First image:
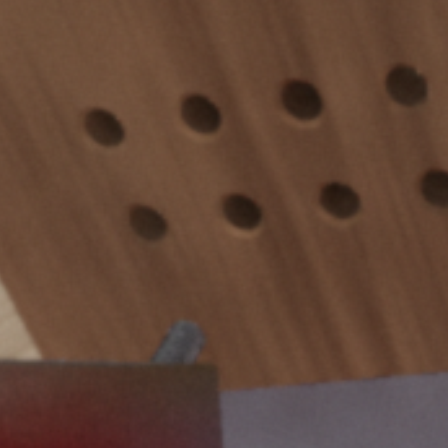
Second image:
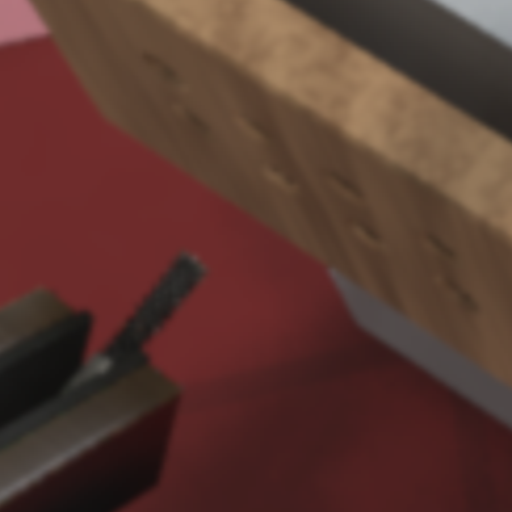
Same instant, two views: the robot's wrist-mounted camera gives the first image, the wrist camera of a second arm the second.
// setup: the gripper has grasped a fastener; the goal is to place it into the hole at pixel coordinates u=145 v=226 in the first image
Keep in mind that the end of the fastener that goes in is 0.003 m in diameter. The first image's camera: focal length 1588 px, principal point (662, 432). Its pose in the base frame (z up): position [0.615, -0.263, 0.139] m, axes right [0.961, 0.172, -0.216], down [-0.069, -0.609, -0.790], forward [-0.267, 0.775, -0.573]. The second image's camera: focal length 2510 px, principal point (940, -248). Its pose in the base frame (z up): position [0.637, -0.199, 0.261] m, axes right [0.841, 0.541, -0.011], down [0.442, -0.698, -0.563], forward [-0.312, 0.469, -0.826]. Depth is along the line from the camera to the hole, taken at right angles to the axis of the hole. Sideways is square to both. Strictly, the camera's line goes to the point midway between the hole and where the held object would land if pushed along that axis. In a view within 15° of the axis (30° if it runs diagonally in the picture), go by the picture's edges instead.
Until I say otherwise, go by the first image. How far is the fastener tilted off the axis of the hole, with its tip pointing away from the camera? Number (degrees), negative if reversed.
-3
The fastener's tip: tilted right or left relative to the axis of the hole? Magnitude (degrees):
3 degrees left
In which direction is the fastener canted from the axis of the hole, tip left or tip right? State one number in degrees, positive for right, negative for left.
-3
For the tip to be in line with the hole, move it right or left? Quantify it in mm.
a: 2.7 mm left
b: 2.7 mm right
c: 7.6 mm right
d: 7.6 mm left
d
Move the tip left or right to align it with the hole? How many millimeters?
7.6 mm left
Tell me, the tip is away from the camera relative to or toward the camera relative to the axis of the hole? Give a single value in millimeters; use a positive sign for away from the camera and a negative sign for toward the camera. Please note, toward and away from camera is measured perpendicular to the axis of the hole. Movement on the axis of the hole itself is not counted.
0.0
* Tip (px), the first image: (189, 334)
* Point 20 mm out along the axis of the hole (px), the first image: (27, 370)
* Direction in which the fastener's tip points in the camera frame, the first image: [0.17, -0.66, 0.73]
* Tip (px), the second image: (195, 260)
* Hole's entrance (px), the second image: (194, 123)
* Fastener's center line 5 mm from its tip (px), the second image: (151, 314)
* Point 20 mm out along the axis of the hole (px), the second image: (6, 334)
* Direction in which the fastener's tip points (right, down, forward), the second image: [0.55, -0.73, 0.40]
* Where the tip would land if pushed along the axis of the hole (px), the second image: (259, 186)
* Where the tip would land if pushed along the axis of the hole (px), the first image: (224, 285)
